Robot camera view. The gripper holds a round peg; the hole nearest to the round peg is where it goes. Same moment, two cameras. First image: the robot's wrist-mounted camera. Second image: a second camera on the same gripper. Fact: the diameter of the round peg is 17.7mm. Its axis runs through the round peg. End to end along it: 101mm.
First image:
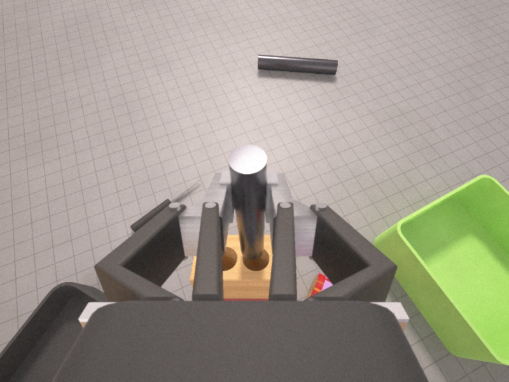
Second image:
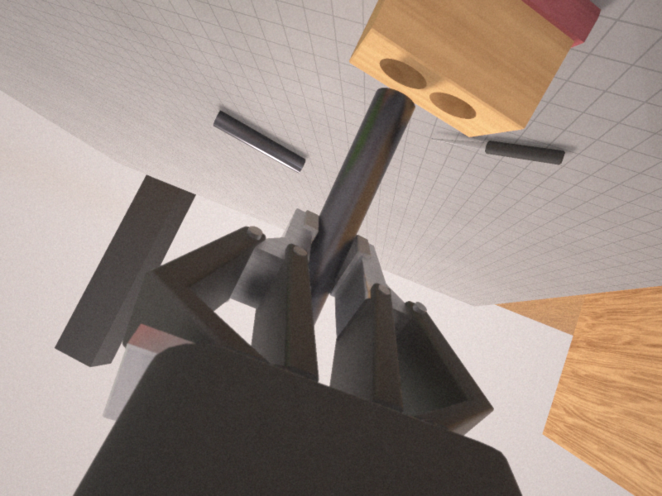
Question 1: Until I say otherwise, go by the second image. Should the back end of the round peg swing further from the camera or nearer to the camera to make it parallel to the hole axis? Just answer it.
further
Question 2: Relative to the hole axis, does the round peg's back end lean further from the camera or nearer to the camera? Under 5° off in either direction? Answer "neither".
nearer
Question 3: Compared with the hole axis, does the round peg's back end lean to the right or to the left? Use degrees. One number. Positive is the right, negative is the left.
2
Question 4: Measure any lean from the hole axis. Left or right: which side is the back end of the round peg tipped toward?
Right
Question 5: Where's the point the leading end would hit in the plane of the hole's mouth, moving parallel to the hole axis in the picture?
(405, 80)
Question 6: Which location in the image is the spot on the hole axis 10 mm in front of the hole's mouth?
(390, 97)
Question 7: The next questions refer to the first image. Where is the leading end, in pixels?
(252, 248)
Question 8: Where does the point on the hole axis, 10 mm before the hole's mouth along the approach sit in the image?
(256, 251)
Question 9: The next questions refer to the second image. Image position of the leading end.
(395, 100)
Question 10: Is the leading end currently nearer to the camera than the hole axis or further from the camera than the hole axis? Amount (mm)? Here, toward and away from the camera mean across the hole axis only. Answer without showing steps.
4.1 mm further
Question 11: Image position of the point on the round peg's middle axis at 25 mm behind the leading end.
(370, 155)
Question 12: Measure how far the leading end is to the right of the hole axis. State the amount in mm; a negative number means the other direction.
2.1
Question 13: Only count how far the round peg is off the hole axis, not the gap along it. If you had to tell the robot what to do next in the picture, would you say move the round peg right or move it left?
I'd say move it left.
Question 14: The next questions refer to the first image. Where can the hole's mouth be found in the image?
(256, 258)
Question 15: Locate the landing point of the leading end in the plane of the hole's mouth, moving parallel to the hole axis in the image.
(252, 254)
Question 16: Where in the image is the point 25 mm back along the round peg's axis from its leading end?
(251, 233)
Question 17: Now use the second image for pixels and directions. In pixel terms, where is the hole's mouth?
(402, 74)
